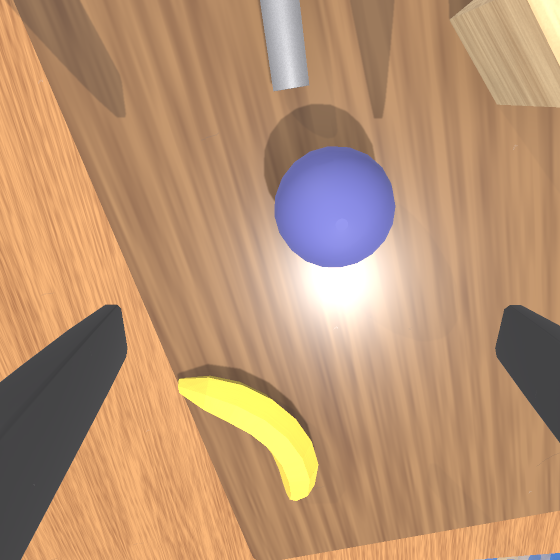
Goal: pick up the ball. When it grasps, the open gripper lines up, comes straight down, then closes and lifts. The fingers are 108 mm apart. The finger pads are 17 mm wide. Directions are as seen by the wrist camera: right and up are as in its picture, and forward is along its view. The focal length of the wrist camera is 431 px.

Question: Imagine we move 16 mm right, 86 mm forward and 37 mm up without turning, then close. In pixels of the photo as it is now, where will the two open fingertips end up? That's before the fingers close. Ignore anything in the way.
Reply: [221, 233] and [442, 234]

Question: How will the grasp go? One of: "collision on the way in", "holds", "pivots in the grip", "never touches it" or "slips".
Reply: holds
